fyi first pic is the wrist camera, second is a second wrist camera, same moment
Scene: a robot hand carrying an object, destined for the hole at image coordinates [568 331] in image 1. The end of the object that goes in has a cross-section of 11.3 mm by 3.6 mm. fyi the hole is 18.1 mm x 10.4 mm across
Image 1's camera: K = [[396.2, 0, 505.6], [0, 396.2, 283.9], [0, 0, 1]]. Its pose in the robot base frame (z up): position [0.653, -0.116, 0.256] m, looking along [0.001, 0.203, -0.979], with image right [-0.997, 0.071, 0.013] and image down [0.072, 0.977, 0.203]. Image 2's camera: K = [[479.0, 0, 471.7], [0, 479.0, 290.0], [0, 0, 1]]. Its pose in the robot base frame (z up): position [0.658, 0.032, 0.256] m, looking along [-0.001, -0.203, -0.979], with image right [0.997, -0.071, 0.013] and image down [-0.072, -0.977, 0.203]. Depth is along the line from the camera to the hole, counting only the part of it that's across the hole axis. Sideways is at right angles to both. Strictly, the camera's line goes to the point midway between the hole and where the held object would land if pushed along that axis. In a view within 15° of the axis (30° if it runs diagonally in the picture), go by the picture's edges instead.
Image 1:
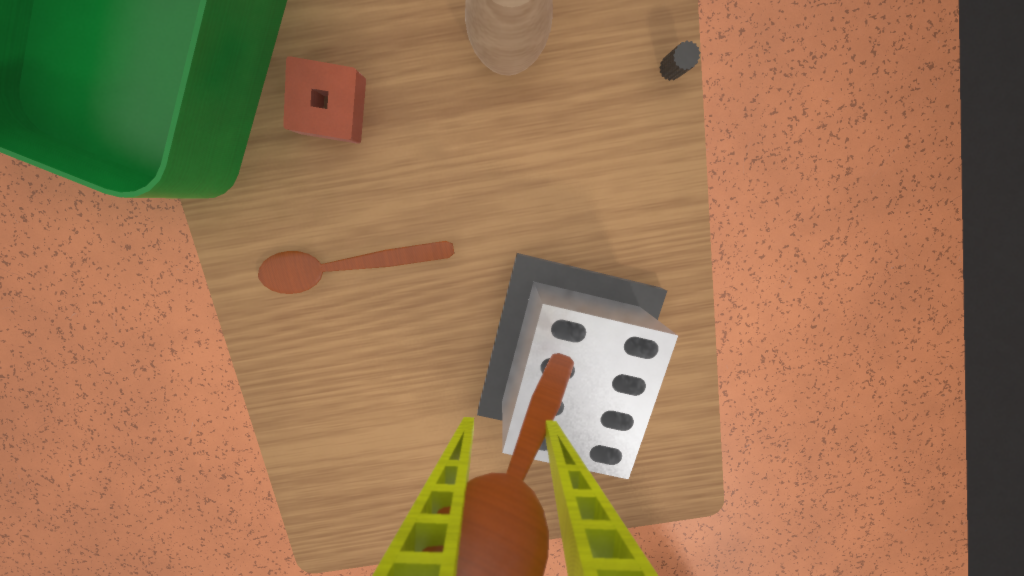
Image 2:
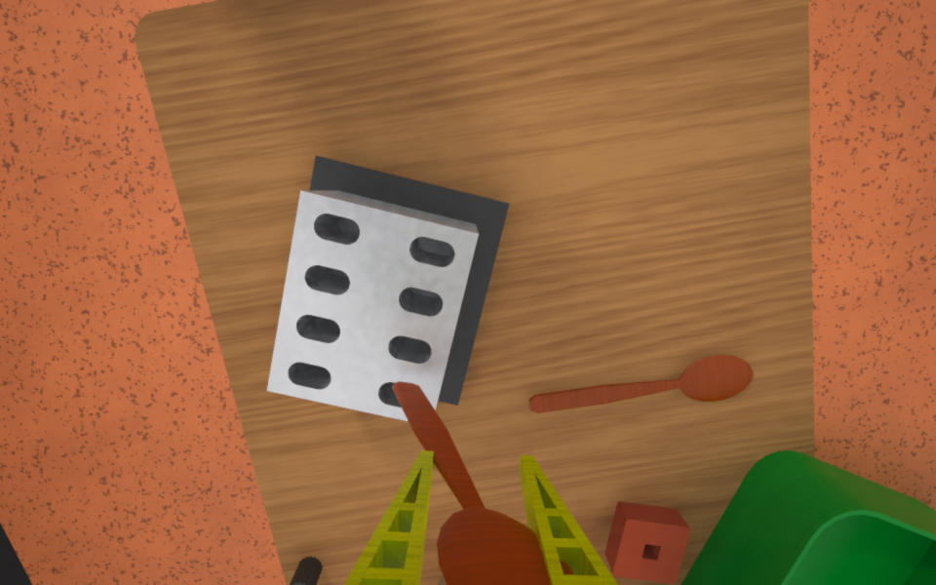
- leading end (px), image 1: (563, 356)
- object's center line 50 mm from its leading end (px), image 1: (541, 411)
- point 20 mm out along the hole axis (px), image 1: (576, 345)
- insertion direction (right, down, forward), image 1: [-0.01, -0.20, 0.98]
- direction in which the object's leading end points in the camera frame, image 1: [0.30, -0.23, 0.93]
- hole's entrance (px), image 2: (399, 395)
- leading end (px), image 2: (404, 384)
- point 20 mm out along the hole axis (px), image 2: (392, 417)
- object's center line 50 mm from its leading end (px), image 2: (436, 441)
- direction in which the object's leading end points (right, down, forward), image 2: [-0.32, -0.16, 0.93]
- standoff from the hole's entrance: 10.5 mm
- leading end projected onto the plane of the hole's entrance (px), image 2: (407, 374)
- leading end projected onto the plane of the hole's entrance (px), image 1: (560, 348)

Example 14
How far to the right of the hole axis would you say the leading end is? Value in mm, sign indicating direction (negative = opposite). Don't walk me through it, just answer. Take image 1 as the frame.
-7.4

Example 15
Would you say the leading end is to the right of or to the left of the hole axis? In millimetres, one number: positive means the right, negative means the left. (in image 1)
-7.4

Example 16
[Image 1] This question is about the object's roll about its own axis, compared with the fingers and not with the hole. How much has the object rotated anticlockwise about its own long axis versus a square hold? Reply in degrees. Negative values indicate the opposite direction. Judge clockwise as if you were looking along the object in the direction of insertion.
-10.7

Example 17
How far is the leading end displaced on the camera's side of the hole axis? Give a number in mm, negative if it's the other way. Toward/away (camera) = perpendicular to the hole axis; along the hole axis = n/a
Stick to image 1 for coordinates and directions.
-6.9

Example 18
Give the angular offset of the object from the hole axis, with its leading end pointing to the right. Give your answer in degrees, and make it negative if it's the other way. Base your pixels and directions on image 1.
17.3
